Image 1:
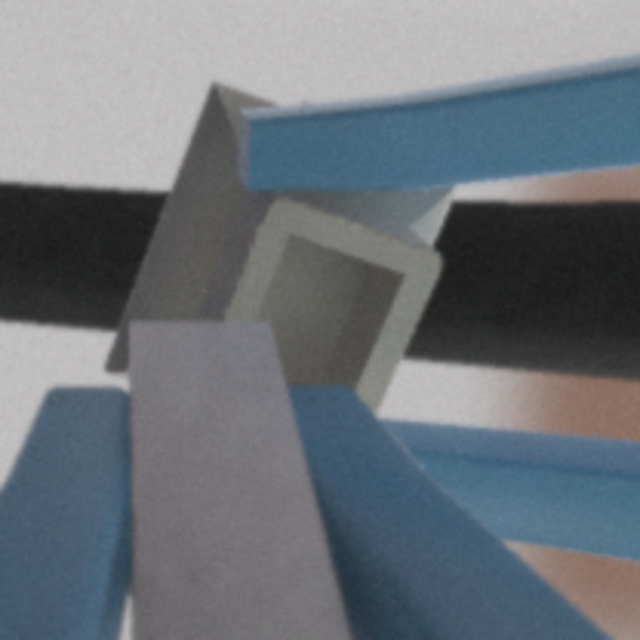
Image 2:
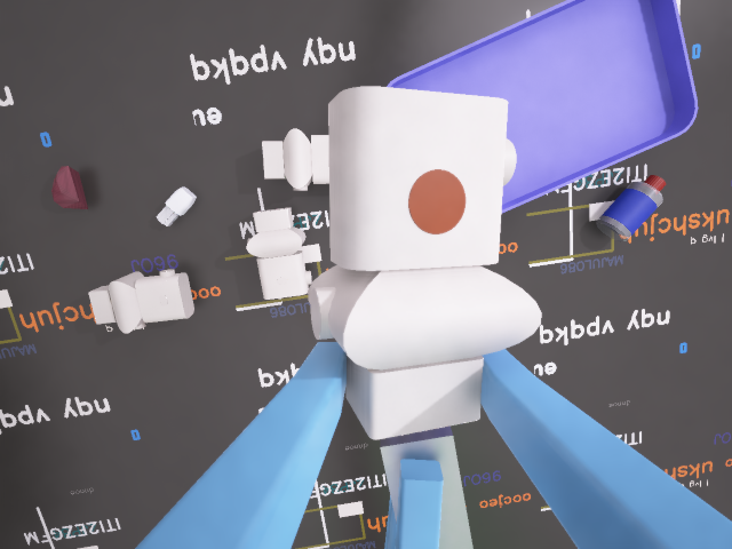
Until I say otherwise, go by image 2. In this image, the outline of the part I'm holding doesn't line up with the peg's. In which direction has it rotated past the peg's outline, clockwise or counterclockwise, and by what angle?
Counterclockwise, 20°.
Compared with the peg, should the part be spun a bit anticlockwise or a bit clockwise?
clockwise
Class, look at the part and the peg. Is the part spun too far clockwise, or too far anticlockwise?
anticlockwise
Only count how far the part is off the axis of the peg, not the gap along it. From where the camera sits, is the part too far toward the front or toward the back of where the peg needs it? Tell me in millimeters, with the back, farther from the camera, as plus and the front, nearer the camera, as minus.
-15 mm
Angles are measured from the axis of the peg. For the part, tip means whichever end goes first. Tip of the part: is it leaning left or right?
Left.
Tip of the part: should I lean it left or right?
Right.
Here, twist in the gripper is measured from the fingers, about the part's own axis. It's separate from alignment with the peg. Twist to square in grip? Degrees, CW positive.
+20°
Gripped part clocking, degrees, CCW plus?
+20°
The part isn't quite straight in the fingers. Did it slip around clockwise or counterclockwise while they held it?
It slipped around counterclockwise, 20 degrees.
